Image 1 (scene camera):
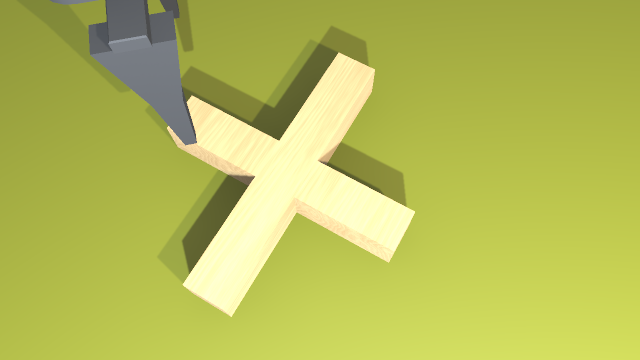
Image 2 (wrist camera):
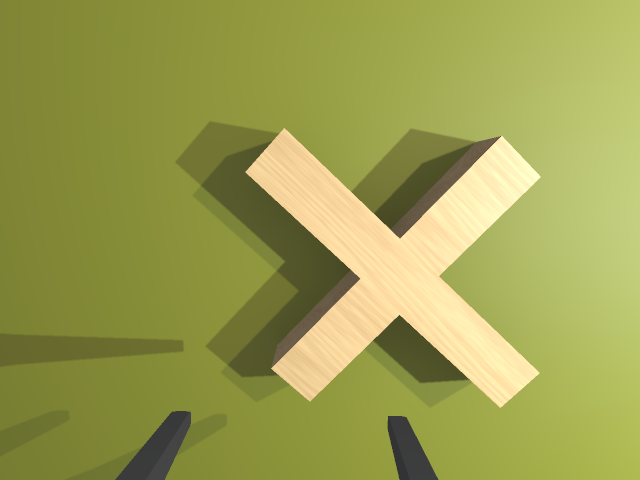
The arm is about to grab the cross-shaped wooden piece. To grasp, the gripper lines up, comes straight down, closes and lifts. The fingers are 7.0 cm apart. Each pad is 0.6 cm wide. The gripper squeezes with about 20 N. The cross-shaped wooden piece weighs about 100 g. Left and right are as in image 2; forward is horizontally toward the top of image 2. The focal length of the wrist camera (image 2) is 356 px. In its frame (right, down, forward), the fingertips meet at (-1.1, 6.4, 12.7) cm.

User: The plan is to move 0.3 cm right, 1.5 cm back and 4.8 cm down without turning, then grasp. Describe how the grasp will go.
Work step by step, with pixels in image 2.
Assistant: Open fingertips: (232, 380) and (374, 383)
Their height above the table: 1.5 cm
Way in: clear.
The fingers overlap it by 0.9 cm from their tips.
They meet a corner or a slope.
That's too steep for friction to hold.
Answer: It slips out as the fingers close.
